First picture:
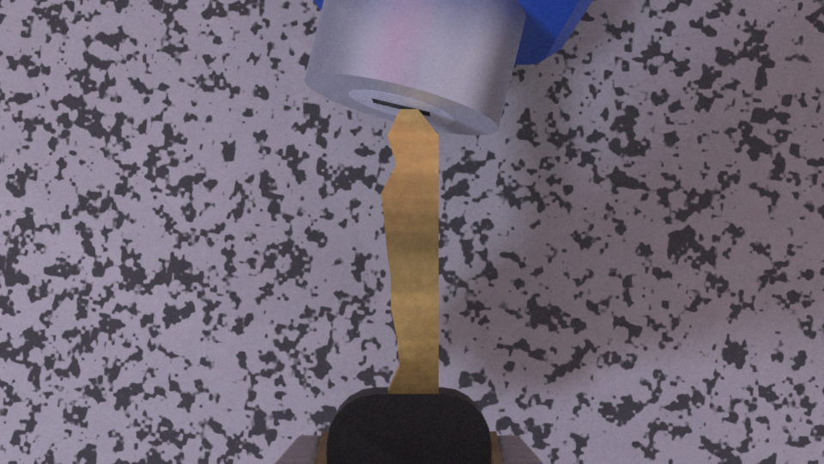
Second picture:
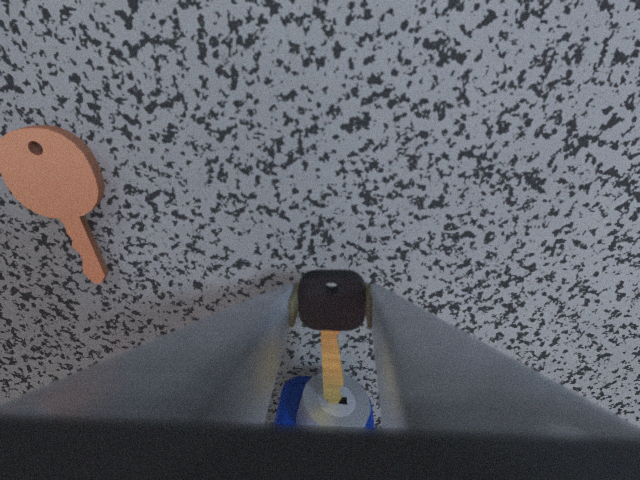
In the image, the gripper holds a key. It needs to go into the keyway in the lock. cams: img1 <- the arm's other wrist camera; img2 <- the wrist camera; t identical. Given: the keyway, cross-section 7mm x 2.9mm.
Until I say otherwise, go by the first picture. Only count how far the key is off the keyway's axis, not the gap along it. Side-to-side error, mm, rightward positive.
1 mm
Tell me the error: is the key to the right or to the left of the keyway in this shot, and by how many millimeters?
To the right, 1 millimeter
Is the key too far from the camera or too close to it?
Too close to the camera, by 1 mm.
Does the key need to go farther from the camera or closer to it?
Farther from the camera, by 1 mm.
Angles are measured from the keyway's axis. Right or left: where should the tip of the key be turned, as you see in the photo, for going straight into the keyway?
right
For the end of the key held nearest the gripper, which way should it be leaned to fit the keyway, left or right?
left
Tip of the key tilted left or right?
Left
